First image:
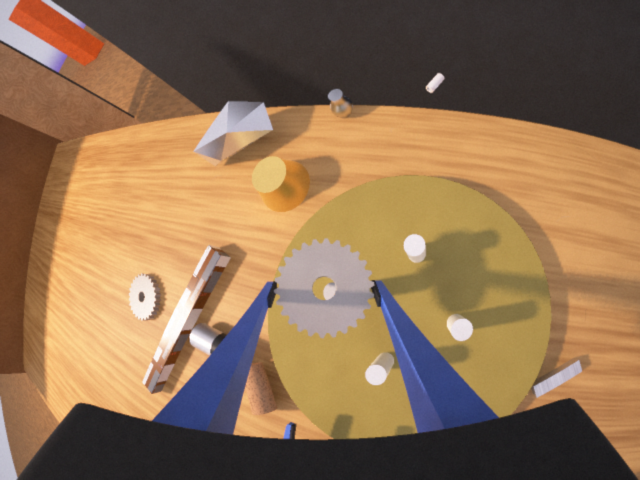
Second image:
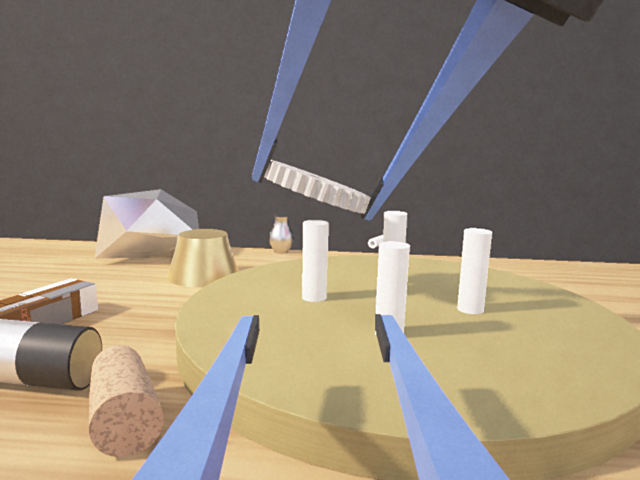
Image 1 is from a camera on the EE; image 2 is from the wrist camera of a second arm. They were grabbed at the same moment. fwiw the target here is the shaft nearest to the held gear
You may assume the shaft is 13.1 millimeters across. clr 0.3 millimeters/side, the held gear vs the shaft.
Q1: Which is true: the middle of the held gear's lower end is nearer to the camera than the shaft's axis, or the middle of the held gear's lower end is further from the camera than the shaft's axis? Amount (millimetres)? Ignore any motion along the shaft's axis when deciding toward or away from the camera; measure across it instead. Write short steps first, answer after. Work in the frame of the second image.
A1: The second image: leading end at [314, 194], shaft at [316, 222]
The first image: leading end at [324, 288], shaft at [333, 292]
Let g be the gap along the axis, d the offset away from the second image's camera, and s the offset to the right in the second image
s ≈ -1.2 mm
In the second image it looks 14.8 mm out along the axis: 0.98 g + 0.19 d = 14.8
In the first image it looks -2.3 mm across the axis (down is positive): -0.99 d + 0.12 s = -2.3
Solving: g = 14.7 mm, d = 2.2 mm
Answer: 2.2 mm further
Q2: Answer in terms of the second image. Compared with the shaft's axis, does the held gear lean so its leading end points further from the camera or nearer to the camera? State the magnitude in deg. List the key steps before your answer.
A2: If it were straight, the held gear would be seen about 82° from end-on
It's seen about 86° from end-on
Its back end leans 86 - 82 = 4° further from the camera, so its leading end points nearer to the camera
Answer: 4 degrees nearer
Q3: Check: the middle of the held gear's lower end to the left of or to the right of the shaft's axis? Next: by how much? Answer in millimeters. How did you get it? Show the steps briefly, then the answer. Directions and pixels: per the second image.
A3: Leading end at [314, 194], shaft at [316, 222]
Gap along the axis ≈ 14.6 mm
Pushed straight on, it lands at [313, 221]
Its miss has a component of 2.3 px to the left
Scale that way ≈ 1.89 px/mm
Offset = 2.3 / 1.89 = 1.2 mm
Answer: 1.2 mm left
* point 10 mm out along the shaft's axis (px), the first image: [328, 292]
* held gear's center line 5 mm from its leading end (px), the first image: [324, 288]
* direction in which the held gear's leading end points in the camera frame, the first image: [0.01, 0.19, 0.98]
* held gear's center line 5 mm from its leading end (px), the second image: [317, 185]
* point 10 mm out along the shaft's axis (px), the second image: [316, 203]
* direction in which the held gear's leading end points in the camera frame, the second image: [-0.34, 0.93, 0.16]
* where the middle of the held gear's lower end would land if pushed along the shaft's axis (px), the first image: [331, 289]
